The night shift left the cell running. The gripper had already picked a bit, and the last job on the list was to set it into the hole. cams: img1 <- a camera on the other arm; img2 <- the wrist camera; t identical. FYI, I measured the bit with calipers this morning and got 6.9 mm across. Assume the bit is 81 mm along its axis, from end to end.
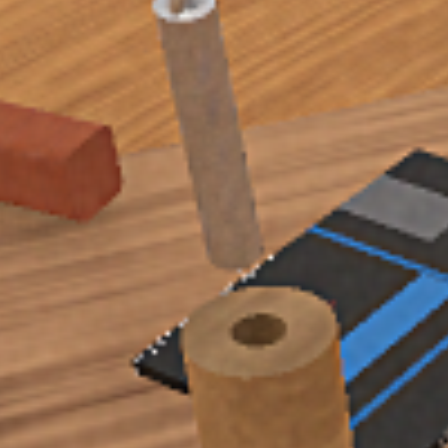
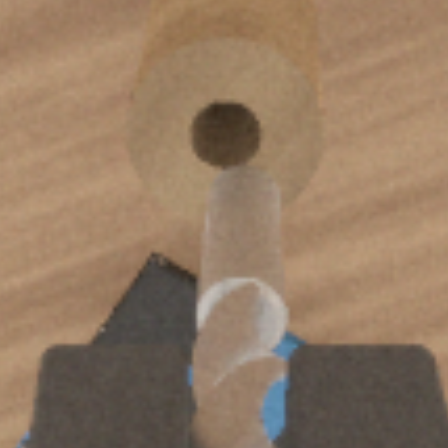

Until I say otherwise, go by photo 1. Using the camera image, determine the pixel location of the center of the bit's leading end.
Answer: (236, 256)
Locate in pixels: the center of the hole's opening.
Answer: (259, 330)
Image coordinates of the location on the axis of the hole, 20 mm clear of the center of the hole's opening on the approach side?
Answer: (237, 193)
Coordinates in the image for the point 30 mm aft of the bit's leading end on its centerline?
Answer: (194, 49)
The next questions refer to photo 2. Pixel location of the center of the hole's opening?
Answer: (225, 135)
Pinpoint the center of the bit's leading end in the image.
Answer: (243, 197)
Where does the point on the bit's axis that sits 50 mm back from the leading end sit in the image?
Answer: (239, 385)
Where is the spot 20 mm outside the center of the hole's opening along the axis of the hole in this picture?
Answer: (220, 212)
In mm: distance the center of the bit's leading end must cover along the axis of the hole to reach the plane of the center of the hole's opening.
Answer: 9.2 mm
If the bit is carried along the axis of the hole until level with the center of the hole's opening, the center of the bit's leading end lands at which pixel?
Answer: (244, 163)
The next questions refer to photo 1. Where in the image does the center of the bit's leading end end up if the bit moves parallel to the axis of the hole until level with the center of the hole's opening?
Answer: (246, 317)
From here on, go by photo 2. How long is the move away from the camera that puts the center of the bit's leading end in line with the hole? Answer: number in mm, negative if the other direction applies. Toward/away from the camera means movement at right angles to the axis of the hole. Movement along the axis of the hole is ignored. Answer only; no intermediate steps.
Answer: -2.9
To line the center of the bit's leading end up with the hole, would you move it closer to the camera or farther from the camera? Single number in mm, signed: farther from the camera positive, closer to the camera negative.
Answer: -2.9
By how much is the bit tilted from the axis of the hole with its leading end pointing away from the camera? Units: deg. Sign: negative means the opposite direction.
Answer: 7.1
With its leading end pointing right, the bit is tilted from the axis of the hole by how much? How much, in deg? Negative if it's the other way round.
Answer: 0.0
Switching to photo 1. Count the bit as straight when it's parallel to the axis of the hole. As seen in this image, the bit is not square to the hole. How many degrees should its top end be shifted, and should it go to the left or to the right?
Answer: 1.7 degrees, to the right
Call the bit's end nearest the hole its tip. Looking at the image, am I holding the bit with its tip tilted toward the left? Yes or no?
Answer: No
